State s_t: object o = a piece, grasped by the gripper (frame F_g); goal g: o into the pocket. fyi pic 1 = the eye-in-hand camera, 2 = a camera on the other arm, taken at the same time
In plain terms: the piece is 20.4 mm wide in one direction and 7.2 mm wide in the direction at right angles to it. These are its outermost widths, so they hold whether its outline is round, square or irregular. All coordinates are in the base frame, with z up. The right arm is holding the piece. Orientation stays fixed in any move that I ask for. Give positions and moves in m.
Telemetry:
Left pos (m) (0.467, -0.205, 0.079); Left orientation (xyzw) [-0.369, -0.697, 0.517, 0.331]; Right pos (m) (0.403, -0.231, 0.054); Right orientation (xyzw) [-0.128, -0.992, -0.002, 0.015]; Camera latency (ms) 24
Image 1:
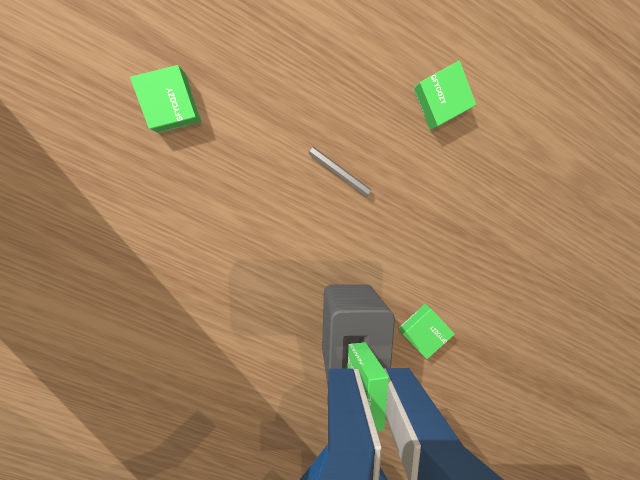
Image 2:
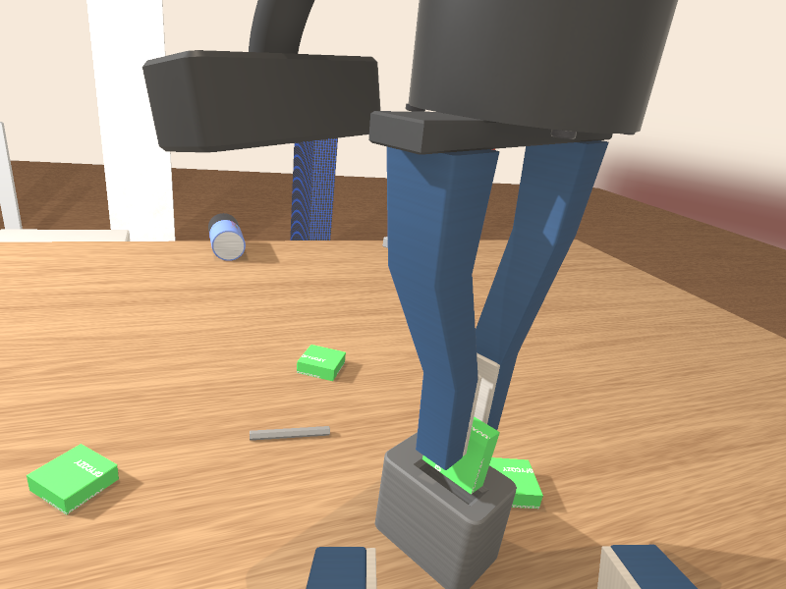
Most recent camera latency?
24 ms
